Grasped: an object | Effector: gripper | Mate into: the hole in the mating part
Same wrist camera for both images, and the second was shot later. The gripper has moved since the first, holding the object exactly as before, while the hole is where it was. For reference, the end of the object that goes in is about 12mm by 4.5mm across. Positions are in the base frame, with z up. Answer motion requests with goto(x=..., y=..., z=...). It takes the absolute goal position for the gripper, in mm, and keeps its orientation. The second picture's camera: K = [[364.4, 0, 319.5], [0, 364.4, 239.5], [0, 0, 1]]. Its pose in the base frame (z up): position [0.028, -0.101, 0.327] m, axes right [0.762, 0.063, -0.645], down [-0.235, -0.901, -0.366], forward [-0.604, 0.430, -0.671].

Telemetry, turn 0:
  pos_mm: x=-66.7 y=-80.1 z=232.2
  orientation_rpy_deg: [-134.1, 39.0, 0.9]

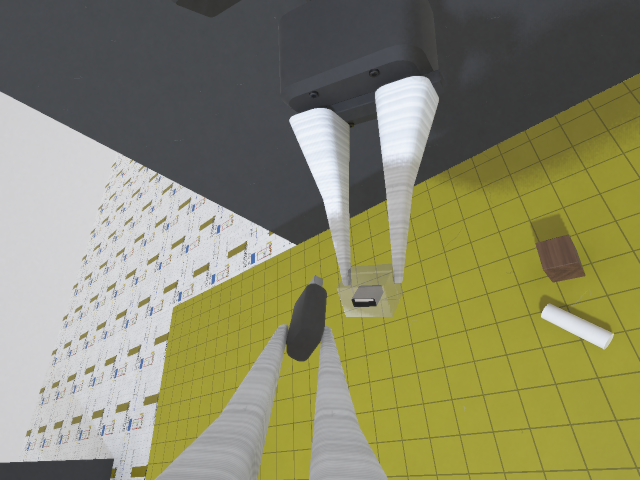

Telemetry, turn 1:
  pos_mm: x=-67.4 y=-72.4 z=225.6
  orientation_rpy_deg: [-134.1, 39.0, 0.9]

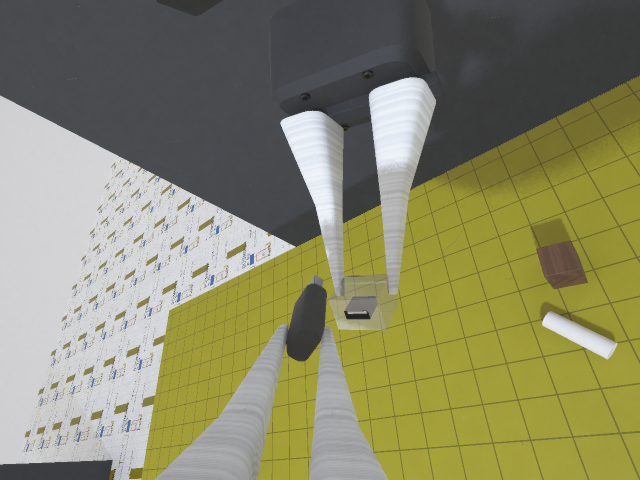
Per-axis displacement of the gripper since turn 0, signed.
x=-0.7 y=7.7 z=-6.6
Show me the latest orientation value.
[-134.1, 39.0, 0.9]
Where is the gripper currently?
x=-67.4 y=-72.4 z=225.6
